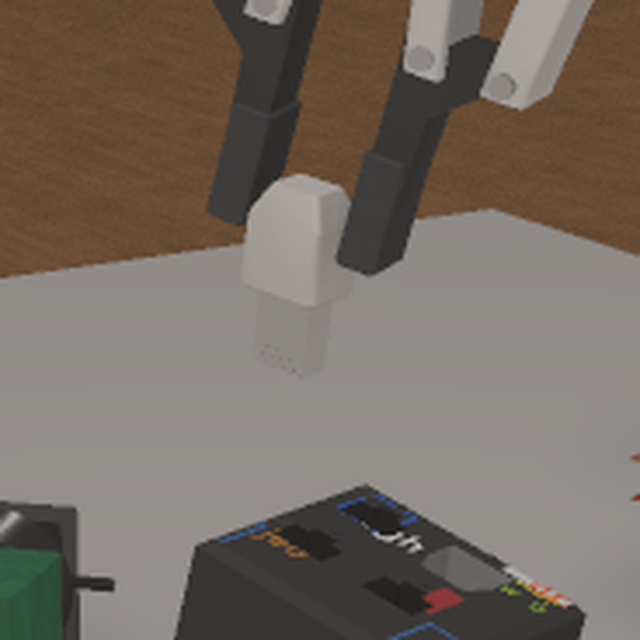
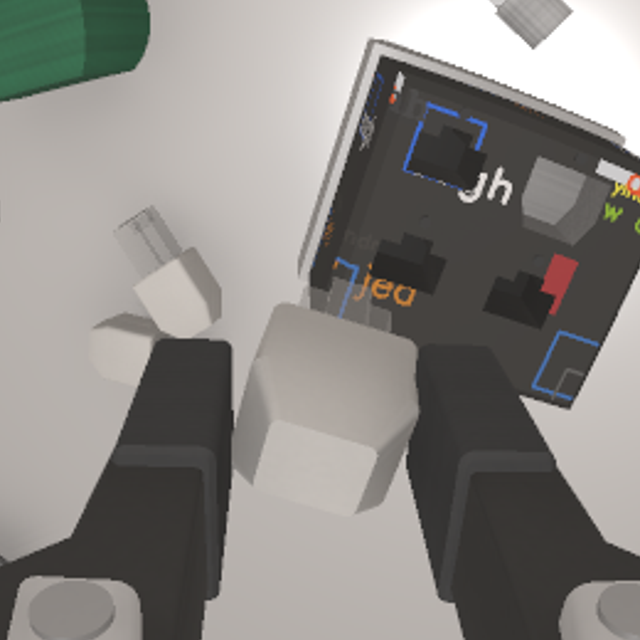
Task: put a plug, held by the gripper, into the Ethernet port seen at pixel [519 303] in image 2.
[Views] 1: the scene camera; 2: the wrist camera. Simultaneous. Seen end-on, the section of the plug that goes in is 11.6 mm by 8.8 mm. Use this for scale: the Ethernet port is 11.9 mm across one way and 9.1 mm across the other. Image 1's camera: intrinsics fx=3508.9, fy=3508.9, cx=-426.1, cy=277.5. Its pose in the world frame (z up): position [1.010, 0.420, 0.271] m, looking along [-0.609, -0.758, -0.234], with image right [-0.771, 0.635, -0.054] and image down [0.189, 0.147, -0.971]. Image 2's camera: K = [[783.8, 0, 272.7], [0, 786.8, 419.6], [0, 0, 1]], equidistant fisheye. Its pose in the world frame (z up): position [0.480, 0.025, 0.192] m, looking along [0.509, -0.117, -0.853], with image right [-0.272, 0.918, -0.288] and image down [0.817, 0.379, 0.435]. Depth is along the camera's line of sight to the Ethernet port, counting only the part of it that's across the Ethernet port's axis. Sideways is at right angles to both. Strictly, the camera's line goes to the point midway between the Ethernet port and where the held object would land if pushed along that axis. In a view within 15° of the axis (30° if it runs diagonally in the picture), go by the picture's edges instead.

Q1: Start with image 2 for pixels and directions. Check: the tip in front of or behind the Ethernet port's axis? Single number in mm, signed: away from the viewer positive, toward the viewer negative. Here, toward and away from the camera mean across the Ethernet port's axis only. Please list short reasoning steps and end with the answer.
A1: Image 2: tip at (341, 319), Ethernet port at (519, 303)
Image 1: tip at (287, 365), Ethernet port at (398, 595)
Let g be the gap along the axis, d the offset away from image 2's camera, and s the offset to the right in image 2
s ≈ -25.8 mm
In image 2 it looks -10.6 mm out along the axis: 0.46 g + 0.87 d + 0.18 s = -10.6
In image 1 it looks 35.7 mm out along the axis: 0.88 g - 0.46 d + 0.08 s = 35.7
Solving: g = 30.8 mm, d = -23.1 mm
=> -23.1

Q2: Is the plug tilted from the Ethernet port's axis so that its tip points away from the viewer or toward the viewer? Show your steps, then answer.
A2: Tip at (341, 319)
30 mm back along its center line: (319, 440)
If it were straight, that would be at (355, 446)
The difference has a component of 18.2 px toward the viewer
At about 8.85 px/mm, that's 18.2 / 8.85 = 2.1 mm
Its rear end leans asin(2.1 / 30) = 4° that way, so its tip points away from the viewer
=> Away

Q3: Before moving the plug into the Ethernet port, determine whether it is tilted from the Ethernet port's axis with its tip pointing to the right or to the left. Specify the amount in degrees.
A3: 6° right
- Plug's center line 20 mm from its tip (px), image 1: (299, 264)
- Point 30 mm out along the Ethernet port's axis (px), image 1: (435, 451)
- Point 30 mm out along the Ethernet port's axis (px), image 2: (569, 386)
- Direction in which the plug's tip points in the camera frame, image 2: [0.15, -0.50, 0.85]
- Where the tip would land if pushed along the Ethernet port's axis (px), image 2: (332, 244)
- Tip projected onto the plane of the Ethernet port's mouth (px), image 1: (253, 510)

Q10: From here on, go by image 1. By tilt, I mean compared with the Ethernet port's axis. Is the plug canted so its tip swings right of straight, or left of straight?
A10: Right

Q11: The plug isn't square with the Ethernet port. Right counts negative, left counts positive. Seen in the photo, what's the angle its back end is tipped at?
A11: 6°
